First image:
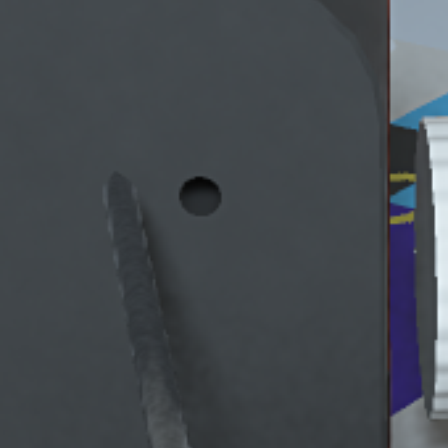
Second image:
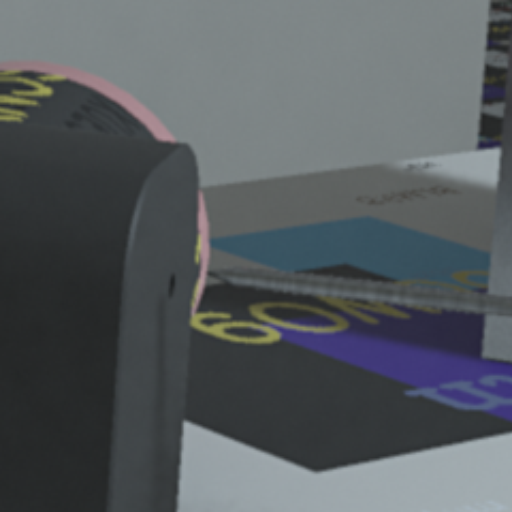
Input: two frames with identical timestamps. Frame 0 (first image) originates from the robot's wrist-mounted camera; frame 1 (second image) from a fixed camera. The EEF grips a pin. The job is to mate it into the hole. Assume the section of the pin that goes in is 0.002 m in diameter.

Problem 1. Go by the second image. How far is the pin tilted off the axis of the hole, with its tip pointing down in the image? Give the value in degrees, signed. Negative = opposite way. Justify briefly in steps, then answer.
Tip at (206, 272)
20 mm back along its center line: (413, 295)
If it were straight, that would be at (411, 300)
The difference has a component of 5.4 px up in the image
At about 10.34 px/mm, that's 5.4 / 10.34 = 0.5 mm
Its rear end leans asin(0.5 / 20) = 1° that way, so its tip points down in the image
Final answer: 1
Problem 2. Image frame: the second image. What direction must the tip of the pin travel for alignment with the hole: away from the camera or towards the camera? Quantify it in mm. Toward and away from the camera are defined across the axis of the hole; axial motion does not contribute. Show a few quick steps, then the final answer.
The second image: tip at (206, 272), hole at (171, 286)
The first image: tip at (115, 174), hole at (200, 196)
Let g be the gap along the axis, d the offset away from the second image's camera, and s the offset downward in the second image
s ≈ -1.8 mm
In the second image it looks 3.2 mm out along the axis: 0.98 g + 0.19 d = 3.2
In the first image it looks -5.2 mm across the axis (right is positive): 1.0 d - 0.06 s = -5.2
Solving: g = 4.3 mm, d = -5.3 mm
Final answer: 5.3 mm away
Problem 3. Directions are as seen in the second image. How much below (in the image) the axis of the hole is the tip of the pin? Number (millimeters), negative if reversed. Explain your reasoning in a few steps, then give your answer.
Tip at (206, 272), hole at (171, 286)
Gap along the axis ≈ 4.3 mm
Pushed straight in, it lands at (163, 267)
Its miss has a component of 18.2 px up in the image
Scale that way ≈ 10.04 px/mm
Offset = 18.2 / 10.04 = 1.8 mm
Final answer: -1.8
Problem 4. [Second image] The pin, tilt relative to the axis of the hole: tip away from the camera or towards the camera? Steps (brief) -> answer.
If it were straight, the pin would be seen about 79° from end-on
It's seen about 89° from end-on
Its rear end leans 89 - 79 = 10° away from the camera, so its tip points towards the camera
Final answer: Towards
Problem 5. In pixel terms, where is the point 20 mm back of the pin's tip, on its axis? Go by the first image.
(143, 312)
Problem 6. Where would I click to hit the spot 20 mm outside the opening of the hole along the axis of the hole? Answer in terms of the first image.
(176, 328)
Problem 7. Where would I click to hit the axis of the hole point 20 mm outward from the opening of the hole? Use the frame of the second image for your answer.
(371, 314)
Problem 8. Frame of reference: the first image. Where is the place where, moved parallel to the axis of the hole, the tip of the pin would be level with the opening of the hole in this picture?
(122, 149)
